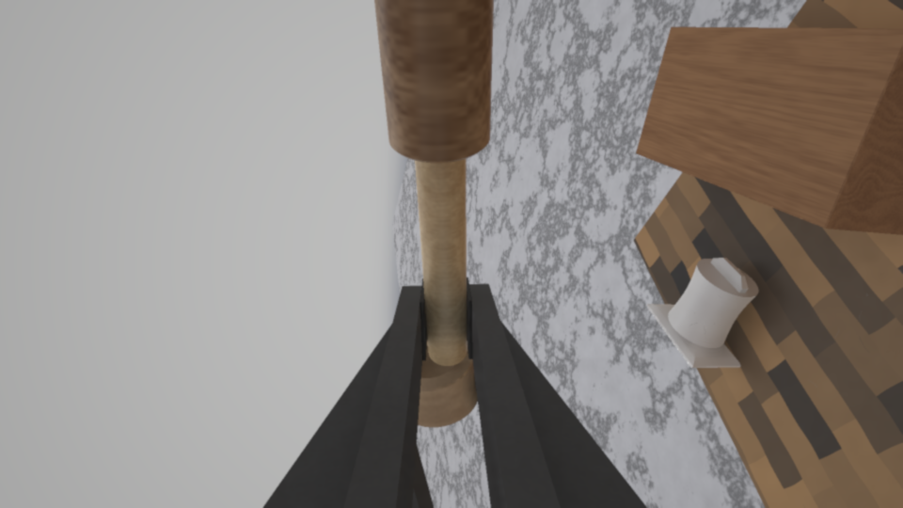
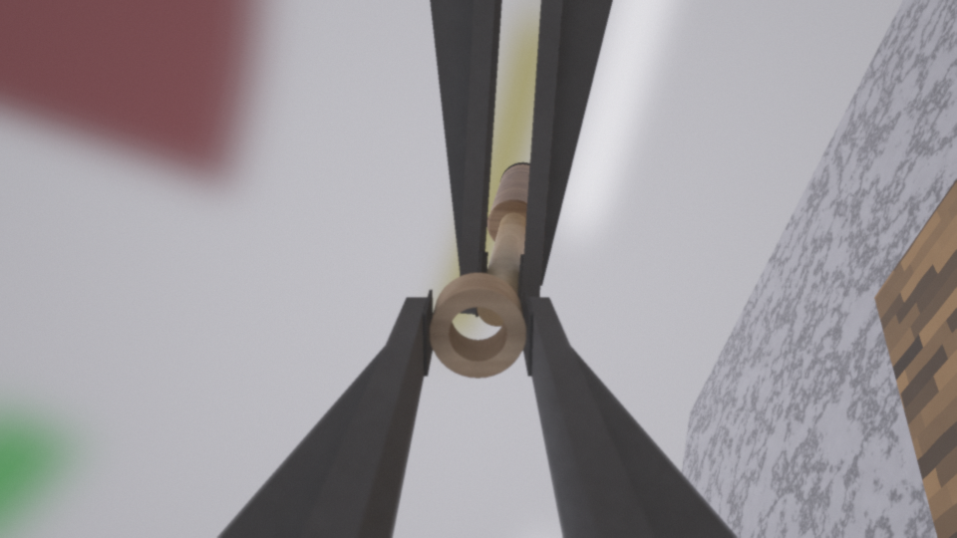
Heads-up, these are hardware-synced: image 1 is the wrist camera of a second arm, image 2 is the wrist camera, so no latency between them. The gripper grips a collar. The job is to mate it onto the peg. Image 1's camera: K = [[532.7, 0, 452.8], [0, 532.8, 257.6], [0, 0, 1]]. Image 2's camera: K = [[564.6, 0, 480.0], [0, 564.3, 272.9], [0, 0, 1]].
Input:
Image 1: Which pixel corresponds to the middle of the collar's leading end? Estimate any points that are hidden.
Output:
[431, 360]
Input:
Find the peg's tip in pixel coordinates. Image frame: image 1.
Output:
[447, 350]
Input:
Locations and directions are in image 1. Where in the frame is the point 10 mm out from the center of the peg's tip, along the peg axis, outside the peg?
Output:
[448, 378]
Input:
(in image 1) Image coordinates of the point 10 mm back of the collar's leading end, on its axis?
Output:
[438, 392]
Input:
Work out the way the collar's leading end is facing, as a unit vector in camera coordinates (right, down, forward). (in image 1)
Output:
[-0.15, -0.86, -0.49]
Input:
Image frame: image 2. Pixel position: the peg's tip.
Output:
[496, 309]
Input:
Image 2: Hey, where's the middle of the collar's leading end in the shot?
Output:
[478, 314]
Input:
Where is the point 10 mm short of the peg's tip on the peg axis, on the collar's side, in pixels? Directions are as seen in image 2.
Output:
[491, 333]
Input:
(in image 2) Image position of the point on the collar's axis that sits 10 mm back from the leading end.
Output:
[477, 332]
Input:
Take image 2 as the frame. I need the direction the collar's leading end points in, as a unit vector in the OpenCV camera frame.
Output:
[0.00, -0.28, 0.96]
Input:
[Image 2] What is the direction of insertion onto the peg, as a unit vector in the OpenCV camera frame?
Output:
[0.13, -0.43, 0.89]
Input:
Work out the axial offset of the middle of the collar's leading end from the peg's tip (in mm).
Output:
3
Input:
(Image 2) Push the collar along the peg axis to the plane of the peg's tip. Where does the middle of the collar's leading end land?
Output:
[479, 308]
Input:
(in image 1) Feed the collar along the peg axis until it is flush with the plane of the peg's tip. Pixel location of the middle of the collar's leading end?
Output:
[431, 351]
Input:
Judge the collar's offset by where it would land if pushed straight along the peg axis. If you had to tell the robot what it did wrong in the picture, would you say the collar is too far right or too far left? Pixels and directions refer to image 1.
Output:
I'd say it's too far left.
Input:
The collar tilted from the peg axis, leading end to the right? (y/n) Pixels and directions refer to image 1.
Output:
No
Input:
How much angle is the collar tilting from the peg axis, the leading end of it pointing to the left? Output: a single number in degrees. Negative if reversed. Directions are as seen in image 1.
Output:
+7
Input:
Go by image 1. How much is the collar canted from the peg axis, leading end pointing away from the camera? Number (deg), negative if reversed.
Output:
+10
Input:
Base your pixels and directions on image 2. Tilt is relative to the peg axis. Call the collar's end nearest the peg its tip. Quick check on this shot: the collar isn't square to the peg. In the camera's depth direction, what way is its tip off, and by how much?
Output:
Away from the camera, 11°
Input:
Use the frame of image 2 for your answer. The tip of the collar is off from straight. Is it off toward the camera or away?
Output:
away
